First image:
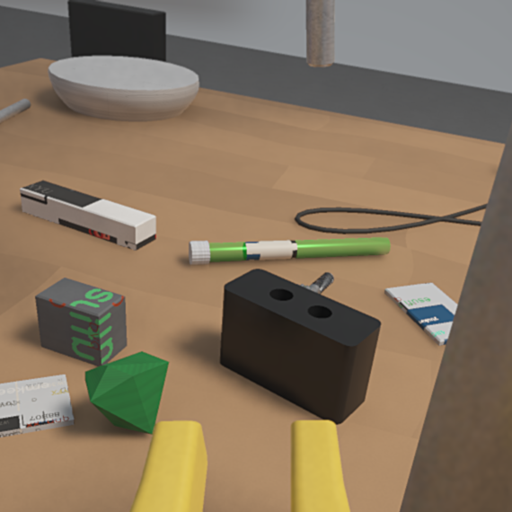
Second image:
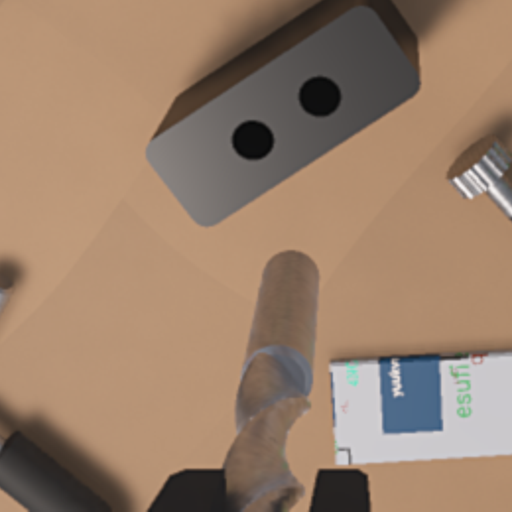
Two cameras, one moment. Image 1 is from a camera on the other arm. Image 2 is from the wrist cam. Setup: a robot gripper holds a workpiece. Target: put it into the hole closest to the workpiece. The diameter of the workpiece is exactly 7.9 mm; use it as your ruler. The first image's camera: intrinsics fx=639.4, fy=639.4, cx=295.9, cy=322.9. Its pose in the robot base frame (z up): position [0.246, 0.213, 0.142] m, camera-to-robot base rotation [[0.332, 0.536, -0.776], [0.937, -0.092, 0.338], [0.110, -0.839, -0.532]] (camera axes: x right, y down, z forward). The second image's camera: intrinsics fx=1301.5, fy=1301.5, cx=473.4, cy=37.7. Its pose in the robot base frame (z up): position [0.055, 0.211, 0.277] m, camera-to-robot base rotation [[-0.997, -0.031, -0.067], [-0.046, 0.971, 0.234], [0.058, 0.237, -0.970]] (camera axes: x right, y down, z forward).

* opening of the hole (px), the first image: [281, 294]
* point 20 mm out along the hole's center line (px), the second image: [313, 127]
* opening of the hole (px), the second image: [319, 96]
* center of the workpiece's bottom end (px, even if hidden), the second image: [291, 276]

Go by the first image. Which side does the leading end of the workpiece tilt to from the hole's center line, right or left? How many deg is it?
right, 7.4°

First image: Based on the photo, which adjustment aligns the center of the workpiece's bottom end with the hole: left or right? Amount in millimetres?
left, 3.6 mm
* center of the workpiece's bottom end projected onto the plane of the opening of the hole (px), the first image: [292, 293]

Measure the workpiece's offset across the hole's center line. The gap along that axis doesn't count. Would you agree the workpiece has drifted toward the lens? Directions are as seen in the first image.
No

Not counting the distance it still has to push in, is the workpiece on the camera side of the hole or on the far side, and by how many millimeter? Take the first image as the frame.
On the far side, 1.9 mm.
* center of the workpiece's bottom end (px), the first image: [320, 64]
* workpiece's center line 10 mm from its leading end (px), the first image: [320, 26]
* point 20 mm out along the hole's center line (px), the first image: [287, 242]
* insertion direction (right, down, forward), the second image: [-0.06, -0.24, 0.97]
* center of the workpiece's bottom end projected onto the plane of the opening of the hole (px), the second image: [321, 116]

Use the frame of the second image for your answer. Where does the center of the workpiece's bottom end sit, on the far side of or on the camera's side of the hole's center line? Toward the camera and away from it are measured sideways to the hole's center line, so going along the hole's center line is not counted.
far side

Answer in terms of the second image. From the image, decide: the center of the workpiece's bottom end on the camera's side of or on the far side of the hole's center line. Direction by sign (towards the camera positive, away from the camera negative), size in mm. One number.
-4.0
